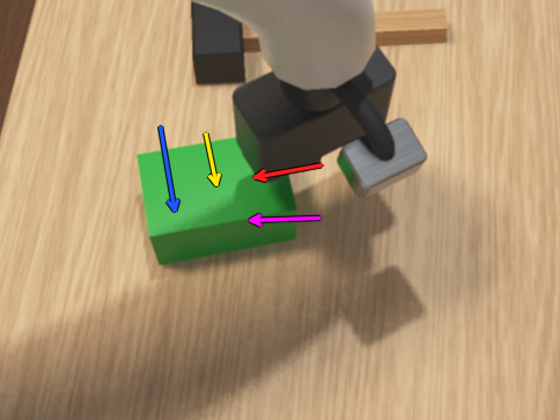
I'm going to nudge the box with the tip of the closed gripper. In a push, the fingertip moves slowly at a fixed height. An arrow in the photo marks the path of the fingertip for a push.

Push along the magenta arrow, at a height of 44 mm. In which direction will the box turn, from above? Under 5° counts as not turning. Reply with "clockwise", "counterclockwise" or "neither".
clockwise
